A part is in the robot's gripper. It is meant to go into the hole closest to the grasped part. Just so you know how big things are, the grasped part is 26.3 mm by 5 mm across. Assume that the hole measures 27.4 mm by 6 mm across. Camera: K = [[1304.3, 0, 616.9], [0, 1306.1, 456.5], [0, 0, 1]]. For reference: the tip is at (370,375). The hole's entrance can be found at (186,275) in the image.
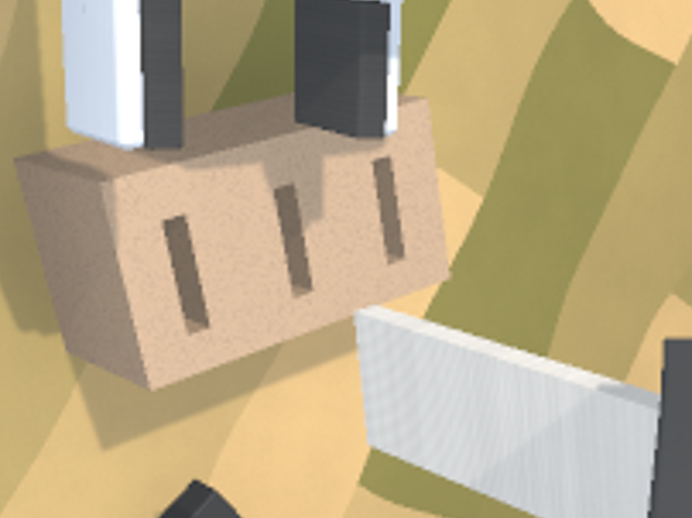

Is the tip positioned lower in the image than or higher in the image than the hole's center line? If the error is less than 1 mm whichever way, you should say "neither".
lower
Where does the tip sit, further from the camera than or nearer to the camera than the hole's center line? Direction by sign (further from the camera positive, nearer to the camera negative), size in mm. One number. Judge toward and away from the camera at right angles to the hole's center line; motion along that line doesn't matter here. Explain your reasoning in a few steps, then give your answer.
Tip at (370,375), hole at (186,275)
Gap along the axis ≈ 79.6 mm
Pushed straight in, it lands at (153,294)
Its miss has a component of 25.6 px nearer to the camera
Scale that way ≈ 4.03 px/mm
Offset = 25.6 / 4.03 = 6.4 mm
Final answer: -6.4
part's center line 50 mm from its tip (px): (563,446)
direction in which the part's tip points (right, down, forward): [-0.74, -0.27, 0.61]
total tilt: 1°
